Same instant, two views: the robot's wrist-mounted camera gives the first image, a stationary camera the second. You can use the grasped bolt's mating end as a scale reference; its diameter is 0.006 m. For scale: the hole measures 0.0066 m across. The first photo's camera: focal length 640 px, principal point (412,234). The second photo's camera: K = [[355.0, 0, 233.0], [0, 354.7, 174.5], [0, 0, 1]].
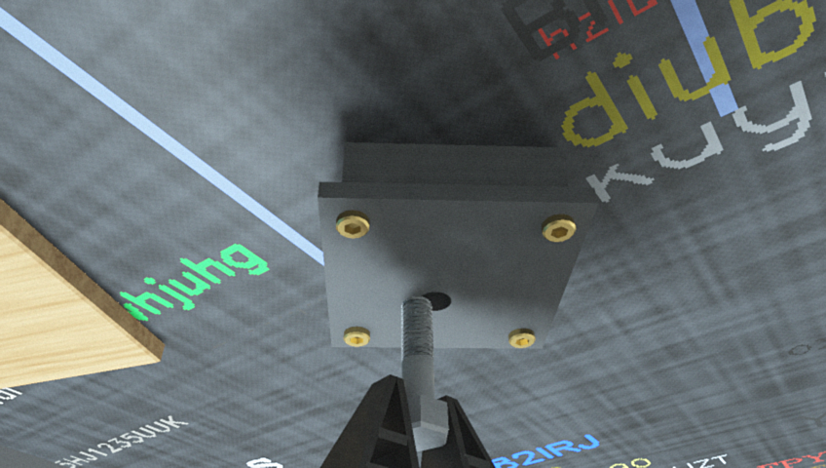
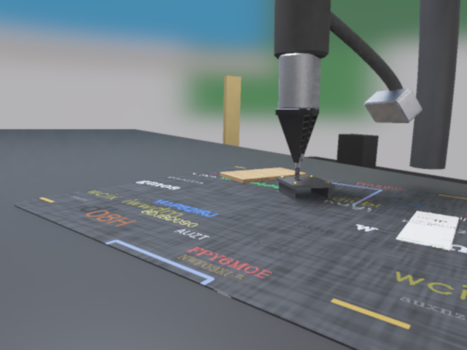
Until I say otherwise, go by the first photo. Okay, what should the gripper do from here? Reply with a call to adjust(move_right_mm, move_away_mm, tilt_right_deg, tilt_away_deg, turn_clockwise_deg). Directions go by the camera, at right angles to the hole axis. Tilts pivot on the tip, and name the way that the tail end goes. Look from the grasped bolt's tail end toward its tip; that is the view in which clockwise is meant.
adjust(3.5, -0.5, 0, 2, 0)
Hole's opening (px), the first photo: (434,301)
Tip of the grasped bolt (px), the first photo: (416,304)
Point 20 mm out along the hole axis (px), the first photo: (439,396)
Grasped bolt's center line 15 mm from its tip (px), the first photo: (417,372)
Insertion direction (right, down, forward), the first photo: [-0.02, -0.76, 0.65]
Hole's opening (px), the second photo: (298,180)
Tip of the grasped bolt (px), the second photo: (296,179)
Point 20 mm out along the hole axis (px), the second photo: (299,161)
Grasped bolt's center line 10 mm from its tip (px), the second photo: (297,170)
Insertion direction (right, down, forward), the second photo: [-0.03, 0.99, 0.17]
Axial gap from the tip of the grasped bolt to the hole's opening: 0.3 mm
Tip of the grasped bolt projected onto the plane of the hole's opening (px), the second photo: (296,179)
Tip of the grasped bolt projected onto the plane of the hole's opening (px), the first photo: (416,303)

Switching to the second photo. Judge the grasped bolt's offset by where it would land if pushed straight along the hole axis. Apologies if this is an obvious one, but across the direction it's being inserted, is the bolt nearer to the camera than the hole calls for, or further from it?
further

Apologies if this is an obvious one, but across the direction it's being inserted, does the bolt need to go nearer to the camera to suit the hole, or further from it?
nearer

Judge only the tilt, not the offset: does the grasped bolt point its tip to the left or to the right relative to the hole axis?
Left

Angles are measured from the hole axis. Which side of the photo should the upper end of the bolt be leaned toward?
The left.
